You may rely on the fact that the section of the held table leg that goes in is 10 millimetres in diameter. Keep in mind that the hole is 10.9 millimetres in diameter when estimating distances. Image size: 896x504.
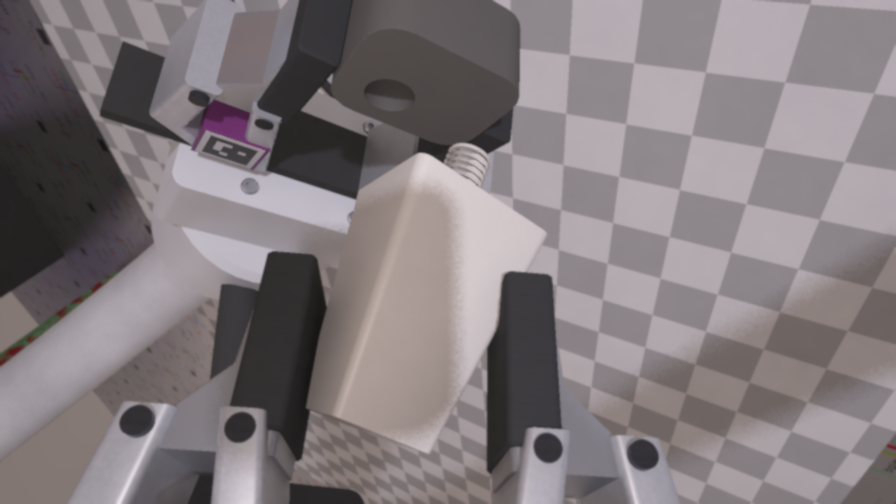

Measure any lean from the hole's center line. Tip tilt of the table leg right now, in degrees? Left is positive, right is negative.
-16°
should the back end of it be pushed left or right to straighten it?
right
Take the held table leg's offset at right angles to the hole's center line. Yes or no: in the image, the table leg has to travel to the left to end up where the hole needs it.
Yes
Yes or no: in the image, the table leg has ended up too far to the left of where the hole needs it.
No
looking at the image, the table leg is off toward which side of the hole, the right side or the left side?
the right side
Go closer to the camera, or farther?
Closer.
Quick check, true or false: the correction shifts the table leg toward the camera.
True
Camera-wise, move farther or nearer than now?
Nearer
